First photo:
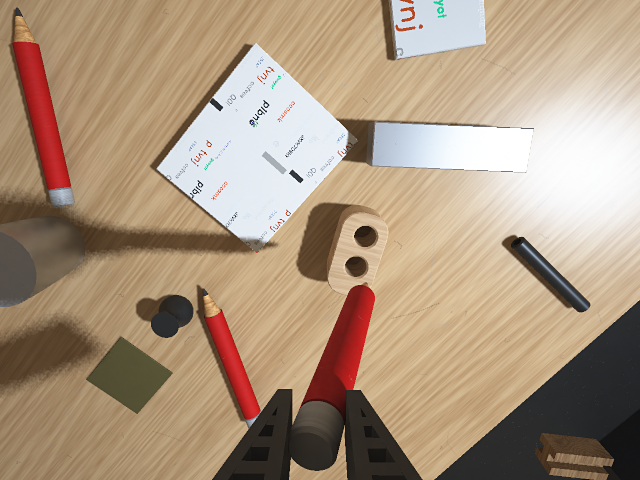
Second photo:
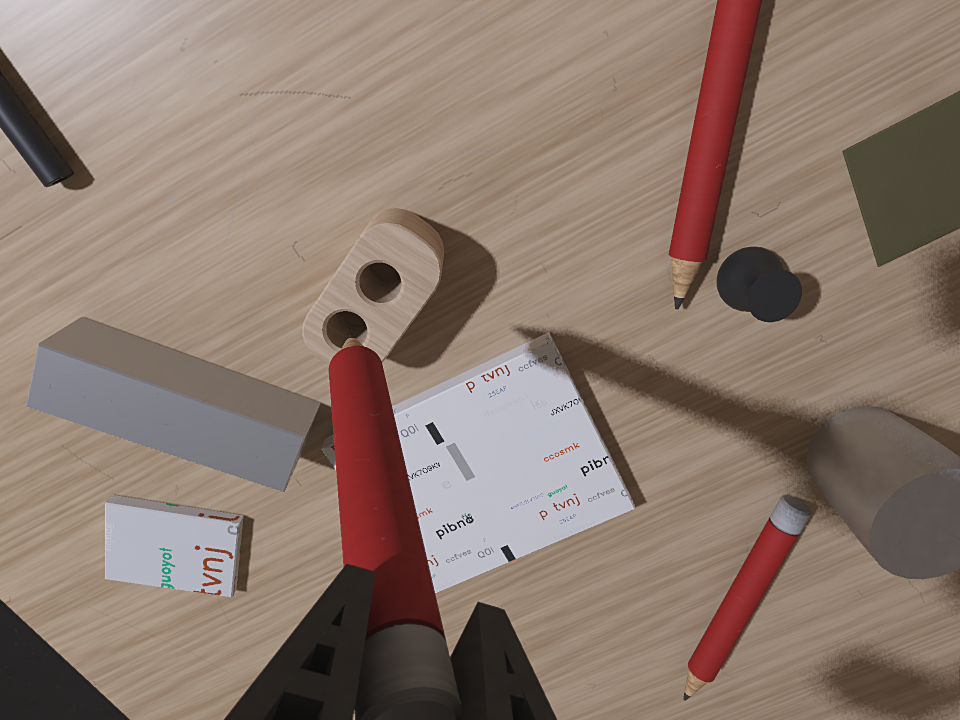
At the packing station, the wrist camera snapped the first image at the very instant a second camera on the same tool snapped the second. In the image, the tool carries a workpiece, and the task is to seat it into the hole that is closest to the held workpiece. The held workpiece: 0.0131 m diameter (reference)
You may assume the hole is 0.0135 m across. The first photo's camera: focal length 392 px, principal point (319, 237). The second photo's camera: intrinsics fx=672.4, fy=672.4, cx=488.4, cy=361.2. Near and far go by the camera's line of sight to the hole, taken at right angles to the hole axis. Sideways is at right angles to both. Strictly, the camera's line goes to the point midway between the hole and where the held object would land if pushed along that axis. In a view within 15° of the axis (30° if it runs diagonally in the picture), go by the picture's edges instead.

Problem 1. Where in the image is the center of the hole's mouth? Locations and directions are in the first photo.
(355, 267)
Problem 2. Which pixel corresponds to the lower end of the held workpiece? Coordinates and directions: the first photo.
(366, 283)
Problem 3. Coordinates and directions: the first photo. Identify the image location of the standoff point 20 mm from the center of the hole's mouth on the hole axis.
(358, 278)
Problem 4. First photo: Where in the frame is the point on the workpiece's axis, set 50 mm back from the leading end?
(351, 327)
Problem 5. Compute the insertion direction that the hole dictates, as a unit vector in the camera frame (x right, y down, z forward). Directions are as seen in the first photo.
[0.01, -0.25, 0.97]
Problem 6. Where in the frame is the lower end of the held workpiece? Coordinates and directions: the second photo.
(350, 337)
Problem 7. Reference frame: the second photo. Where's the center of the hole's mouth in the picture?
(380, 283)
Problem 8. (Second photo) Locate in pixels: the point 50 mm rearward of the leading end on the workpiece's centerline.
(366, 438)
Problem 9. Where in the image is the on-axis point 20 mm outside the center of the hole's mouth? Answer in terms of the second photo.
(372, 303)
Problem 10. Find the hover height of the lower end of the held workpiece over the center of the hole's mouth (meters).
0.039 m
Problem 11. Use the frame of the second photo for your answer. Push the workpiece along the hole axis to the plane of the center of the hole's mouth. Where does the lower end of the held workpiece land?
(369, 294)
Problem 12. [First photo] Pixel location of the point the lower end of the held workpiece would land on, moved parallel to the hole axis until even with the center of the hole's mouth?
(359, 260)
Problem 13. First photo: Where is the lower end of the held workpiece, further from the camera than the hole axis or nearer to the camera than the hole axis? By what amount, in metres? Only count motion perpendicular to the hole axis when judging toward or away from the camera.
Nearer, 0.004 m
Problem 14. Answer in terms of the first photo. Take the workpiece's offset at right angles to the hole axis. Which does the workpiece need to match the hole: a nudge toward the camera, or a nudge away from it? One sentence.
It needs a nudge away from the camera.
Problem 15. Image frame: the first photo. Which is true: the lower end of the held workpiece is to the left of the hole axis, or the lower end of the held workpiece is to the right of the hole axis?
Right
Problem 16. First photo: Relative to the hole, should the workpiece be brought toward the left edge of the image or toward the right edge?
It should be brought toward the left edge.
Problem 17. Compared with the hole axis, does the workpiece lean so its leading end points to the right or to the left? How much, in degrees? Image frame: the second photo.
Left, 13°
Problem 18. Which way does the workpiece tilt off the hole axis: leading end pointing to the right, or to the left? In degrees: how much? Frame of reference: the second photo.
Left, 13°
